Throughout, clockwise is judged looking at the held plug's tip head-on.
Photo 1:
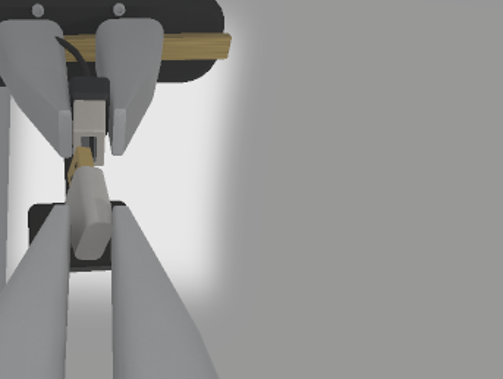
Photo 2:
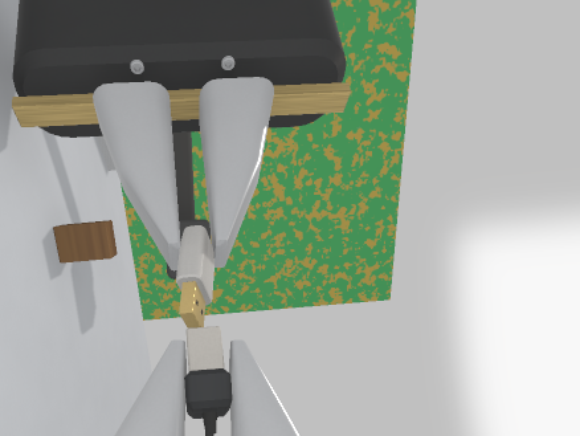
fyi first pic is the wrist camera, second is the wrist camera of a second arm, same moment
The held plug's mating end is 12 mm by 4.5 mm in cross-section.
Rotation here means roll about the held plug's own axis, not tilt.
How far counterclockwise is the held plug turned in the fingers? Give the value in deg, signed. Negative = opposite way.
16
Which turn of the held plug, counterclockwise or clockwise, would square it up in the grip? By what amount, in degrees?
Clockwise, 16 degrees
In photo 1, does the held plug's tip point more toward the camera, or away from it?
Away
